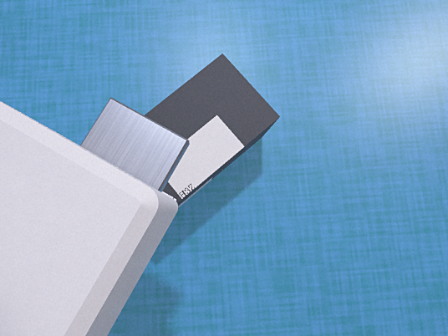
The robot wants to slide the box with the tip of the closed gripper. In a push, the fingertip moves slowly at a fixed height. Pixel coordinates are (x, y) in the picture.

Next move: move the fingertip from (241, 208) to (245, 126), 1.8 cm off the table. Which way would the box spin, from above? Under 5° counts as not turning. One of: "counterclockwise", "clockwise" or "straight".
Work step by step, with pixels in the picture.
In the picture, it goes mostly up.
The center of mass is at (189, 144).
The push's line passes right of the center of mass.
Pushing up, right of the center of mass, turns it counterclockwise.
Answer: counterclockwise
